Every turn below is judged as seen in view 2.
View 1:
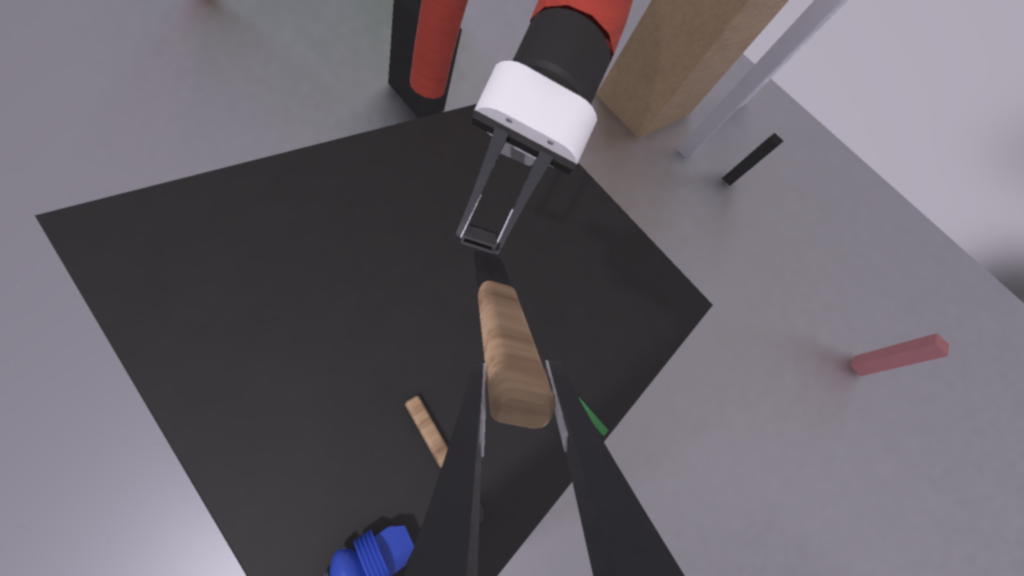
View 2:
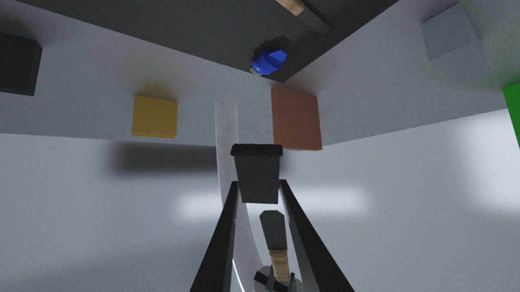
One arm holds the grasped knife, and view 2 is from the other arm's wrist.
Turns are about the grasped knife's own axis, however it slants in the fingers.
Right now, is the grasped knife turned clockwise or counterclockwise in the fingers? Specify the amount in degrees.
Counterclockwise, 21°

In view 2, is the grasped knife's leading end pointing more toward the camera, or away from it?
Toward
